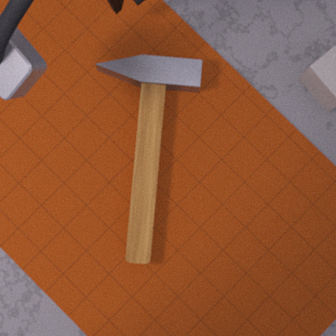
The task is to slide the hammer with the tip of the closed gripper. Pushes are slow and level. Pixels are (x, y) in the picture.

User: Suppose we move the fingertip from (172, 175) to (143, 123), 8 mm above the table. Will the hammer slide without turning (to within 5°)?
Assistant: No.
